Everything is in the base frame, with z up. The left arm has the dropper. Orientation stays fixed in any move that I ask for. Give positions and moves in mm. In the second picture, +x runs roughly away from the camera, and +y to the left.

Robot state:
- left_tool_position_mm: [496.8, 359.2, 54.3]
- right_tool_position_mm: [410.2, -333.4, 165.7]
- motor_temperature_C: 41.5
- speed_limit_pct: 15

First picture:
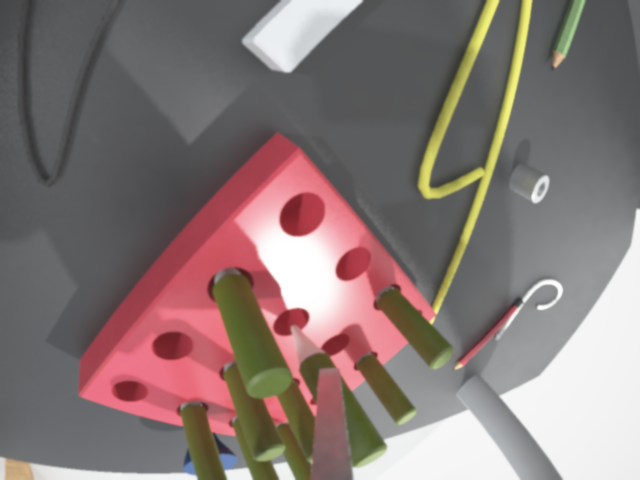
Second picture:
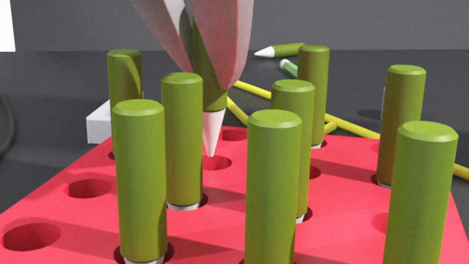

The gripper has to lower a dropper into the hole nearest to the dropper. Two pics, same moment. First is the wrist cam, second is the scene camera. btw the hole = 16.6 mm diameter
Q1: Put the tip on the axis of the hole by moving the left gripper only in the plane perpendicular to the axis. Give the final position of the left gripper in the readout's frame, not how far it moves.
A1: [496.9, 358.9, 54.3]

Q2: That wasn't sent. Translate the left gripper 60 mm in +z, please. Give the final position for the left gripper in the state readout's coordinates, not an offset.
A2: [496.8, 359.2, 114.3]
